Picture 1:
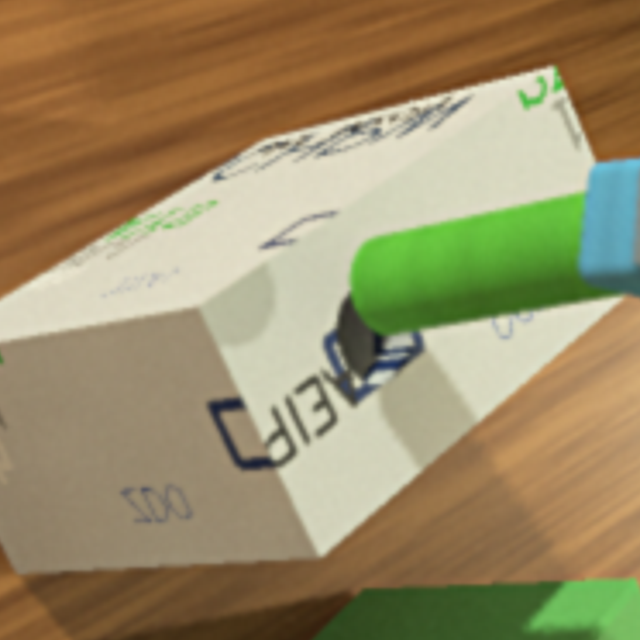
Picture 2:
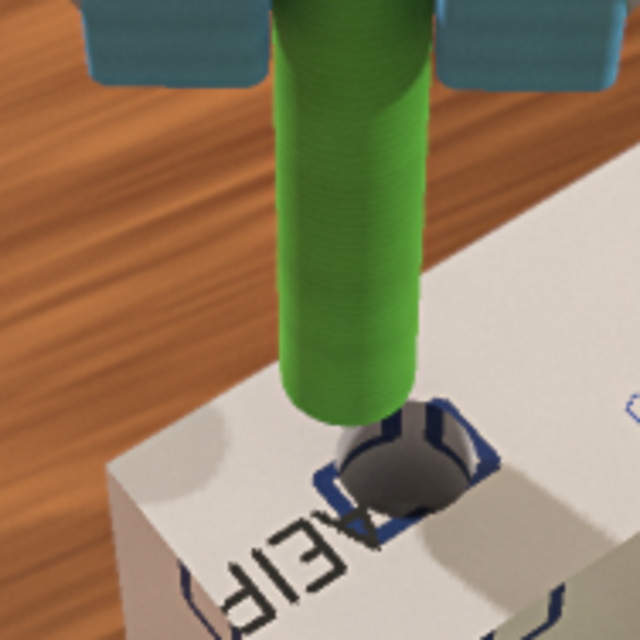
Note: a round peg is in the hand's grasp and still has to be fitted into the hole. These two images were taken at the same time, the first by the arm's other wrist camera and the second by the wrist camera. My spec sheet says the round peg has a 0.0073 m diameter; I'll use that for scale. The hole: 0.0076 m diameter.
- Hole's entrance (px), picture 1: [374, 333]
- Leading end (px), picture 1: [387, 285]
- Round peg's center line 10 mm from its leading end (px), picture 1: [486, 266]
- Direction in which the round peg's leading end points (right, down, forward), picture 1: [-0.77, 0.15, 0.62]
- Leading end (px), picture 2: [347, 370]
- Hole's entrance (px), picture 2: [405, 458]
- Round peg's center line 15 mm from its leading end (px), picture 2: [350, 191]
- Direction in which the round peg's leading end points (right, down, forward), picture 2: [0.00, 0.65, 0.76]
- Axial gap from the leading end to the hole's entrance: 5 mm
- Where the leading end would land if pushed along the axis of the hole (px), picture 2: [347, 418]
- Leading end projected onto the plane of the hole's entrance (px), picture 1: [344, 292]
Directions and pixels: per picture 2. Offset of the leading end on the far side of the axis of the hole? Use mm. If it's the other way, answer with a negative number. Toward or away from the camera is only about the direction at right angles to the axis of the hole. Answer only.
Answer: 2
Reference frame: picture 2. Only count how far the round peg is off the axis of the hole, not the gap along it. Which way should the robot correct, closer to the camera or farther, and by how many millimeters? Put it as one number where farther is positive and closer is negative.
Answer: -2 mm
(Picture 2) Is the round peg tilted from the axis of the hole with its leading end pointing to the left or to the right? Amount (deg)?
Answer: 0°
